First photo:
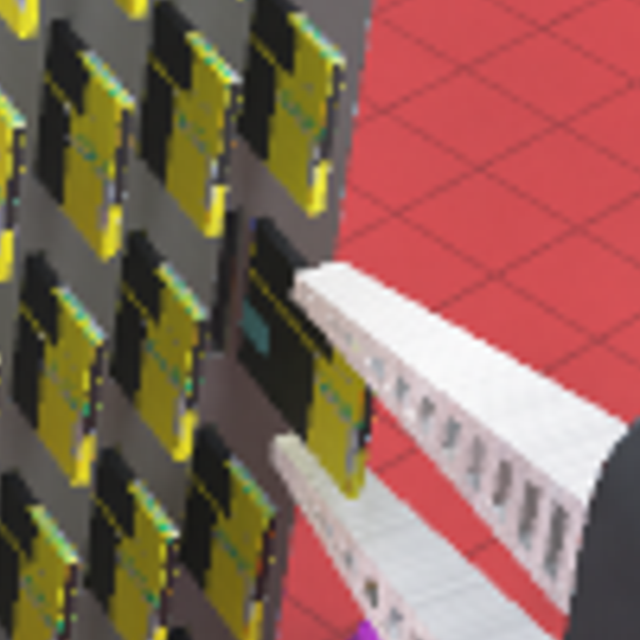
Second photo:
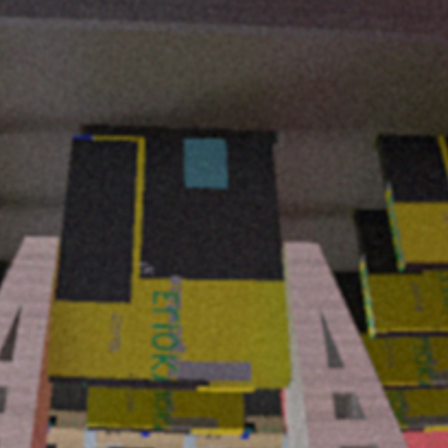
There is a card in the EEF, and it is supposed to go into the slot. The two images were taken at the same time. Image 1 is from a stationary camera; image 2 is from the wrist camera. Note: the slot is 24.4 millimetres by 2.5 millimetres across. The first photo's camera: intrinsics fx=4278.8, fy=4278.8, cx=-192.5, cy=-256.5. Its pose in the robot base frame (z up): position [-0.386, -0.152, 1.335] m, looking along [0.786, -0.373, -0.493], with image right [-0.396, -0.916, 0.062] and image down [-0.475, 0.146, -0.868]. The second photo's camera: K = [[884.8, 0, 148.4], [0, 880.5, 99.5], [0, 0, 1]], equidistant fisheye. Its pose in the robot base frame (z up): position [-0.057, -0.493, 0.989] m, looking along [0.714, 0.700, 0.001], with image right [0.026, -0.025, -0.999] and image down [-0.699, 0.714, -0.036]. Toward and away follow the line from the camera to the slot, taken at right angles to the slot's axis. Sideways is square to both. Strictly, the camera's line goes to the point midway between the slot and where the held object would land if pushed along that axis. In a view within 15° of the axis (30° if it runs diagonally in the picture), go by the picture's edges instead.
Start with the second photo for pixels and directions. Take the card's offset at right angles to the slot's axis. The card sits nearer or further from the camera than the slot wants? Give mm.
Nearer, 2.3 mm.
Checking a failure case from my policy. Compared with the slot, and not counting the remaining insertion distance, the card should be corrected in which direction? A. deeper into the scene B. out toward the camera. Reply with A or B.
A
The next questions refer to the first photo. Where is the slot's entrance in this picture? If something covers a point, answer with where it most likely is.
(225, 284)
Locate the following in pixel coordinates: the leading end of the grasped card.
(251, 287)
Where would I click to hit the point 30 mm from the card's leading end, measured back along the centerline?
(358, 419)
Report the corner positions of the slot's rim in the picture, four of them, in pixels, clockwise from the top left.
(227, 213), (243, 210), (223, 353), (207, 357)
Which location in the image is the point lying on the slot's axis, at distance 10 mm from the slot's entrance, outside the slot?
(260, 326)
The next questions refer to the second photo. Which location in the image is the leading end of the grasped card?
(172, 143)
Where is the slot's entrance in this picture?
(181, 136)
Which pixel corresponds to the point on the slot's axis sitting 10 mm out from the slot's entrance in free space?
(181, 198)
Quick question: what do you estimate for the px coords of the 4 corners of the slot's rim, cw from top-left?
(83, 126), (280, 133), (277, 146), (84, 140)
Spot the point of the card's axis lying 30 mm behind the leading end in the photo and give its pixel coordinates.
(169, 365)
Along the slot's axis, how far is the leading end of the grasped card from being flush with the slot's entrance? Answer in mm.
3.2 mm
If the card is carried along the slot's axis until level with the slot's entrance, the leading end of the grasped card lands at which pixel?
(172, 124)
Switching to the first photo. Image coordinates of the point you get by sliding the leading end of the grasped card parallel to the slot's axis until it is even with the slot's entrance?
(240, 273)
